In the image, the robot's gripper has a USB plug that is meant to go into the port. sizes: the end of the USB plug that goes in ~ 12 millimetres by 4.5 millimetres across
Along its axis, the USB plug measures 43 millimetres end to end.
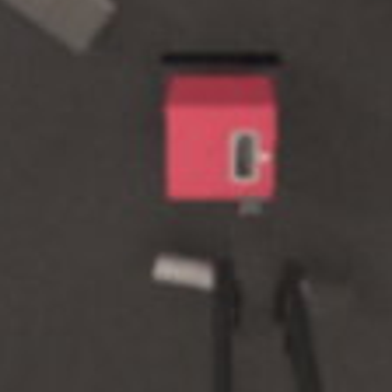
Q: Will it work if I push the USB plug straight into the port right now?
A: Not yet. Move the USB plug 3.1 mm closer to the camera. Then slide it straight in.

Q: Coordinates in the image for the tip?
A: (249, 217)

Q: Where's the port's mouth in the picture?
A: (244, 156)

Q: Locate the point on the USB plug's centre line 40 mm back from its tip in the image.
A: (256, 311)

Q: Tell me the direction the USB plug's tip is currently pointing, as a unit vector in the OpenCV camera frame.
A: [0.01, -0.44, 0.90]

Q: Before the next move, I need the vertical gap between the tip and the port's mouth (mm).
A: 29.0 mm

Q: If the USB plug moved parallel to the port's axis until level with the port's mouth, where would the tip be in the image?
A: (245, 167)

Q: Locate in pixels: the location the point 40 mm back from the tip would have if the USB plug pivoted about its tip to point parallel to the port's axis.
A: (257, 312)

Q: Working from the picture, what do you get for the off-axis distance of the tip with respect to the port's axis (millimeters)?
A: 3.1 mm
